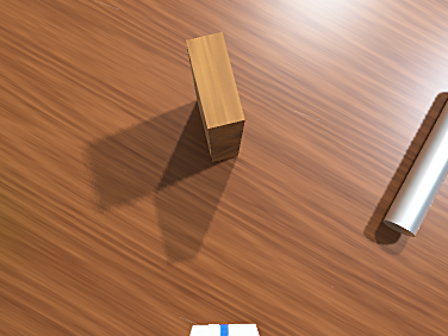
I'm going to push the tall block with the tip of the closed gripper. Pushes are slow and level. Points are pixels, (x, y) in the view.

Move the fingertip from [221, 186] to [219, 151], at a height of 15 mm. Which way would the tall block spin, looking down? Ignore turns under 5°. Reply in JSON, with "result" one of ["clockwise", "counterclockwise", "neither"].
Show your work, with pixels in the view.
In the view, it goes mostly up.
The center of mass is at [216, 108]. Projected to the push's height, it's at [217, 122].
The push's line passes through the center of mass.
Pushing up, through the center of mass, slides it with almost no turn.
Answer: {"result": "neither"}
